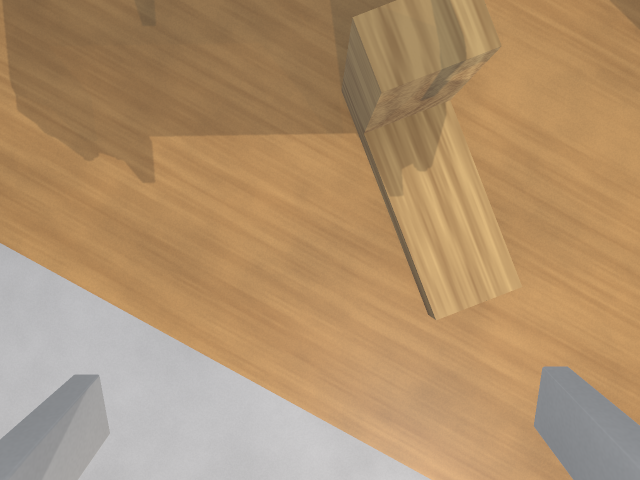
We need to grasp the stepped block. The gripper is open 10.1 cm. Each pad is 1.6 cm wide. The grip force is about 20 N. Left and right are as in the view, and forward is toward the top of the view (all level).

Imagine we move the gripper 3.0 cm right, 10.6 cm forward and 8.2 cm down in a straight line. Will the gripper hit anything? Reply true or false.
false
